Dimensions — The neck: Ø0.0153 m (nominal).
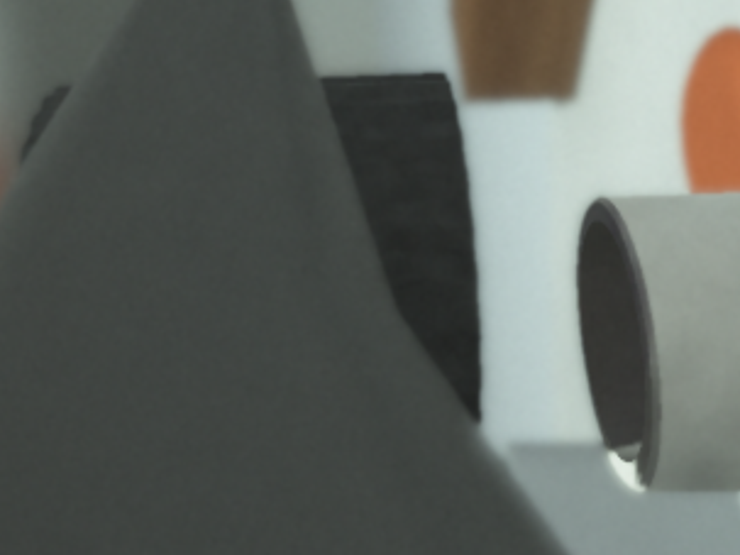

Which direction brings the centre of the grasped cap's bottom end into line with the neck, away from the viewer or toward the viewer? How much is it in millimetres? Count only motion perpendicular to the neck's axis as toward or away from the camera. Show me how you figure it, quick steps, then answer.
Leading end at (454, 258), neck at (608, 337)
Gap along the axis ≈ 8.0 mm
Pushed straight on, it lands at (592, 255)
Its miss has a component of 7.0 px away from the viewer
Scale that way ≈ 4.35 px/mm
Offset = 7.0 / 4.35 = 1.6 mm
=> Toward, 1.6 mm

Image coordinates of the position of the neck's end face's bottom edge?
(627, 490)

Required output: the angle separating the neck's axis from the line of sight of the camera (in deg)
76°

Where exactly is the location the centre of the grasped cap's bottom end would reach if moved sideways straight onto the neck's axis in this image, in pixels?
(463, 339)
